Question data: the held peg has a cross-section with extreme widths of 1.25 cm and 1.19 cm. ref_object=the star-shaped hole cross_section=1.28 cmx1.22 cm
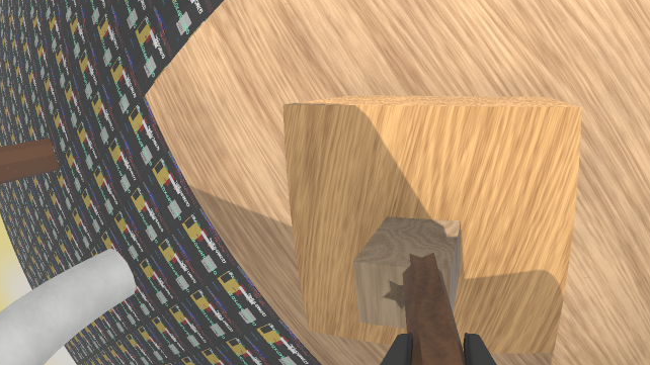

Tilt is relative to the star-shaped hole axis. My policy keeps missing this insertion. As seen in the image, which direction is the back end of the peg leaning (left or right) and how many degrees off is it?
Right, 14 degrees
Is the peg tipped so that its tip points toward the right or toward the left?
Its tip points toward the left.
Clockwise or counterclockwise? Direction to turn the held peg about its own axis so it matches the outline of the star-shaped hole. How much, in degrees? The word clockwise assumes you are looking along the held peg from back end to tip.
0°
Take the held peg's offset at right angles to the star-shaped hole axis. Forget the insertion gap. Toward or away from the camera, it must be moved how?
Away from the camera
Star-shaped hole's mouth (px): [400, 295]
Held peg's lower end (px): [422, 267]
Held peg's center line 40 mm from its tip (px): [437, 351]
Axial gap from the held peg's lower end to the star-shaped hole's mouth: 3.6 mm
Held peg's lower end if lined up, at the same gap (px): [398, 300]
